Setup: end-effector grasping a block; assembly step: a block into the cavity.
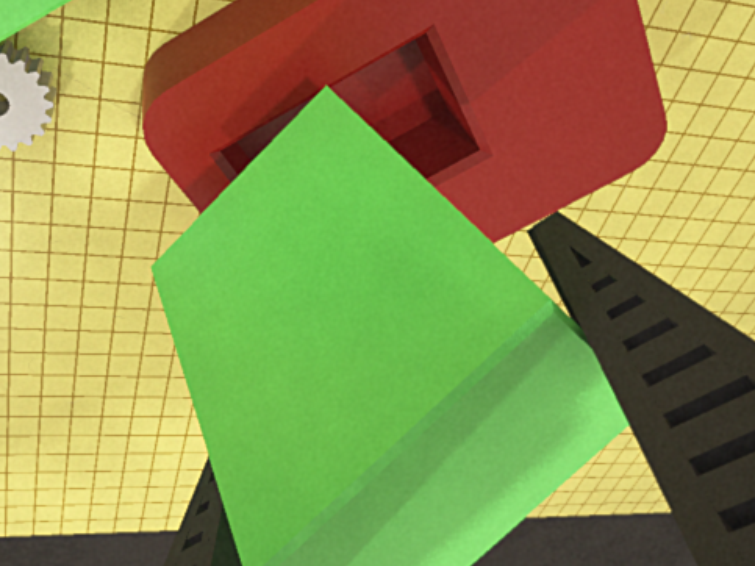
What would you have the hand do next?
Tilt the block's tail end 11 degrees left, pivoting on its leading end. Turn it 13 degrees clockwise, as seen from its tail end. Shift the block 19.8 mm right. Then slide it straight in.
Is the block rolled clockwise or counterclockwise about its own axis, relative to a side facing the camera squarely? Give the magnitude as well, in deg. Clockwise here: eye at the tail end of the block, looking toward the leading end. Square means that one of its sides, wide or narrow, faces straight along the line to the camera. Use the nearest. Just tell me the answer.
15 degrees counterclockwise
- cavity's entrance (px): (356, 154)
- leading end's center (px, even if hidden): (289, 217)
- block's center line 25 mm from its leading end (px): (335, 286)
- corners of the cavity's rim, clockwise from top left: (220, 155), (429, 35), (483, 154), (295, 255)
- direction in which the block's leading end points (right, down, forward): [-0.33, -0.46, 0.83]
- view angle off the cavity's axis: 36 degrees
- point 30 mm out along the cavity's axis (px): (395, 232)
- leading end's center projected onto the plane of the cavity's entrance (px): (279, 182)
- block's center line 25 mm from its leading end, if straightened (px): (312, 295)
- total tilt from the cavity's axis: 11 degrees
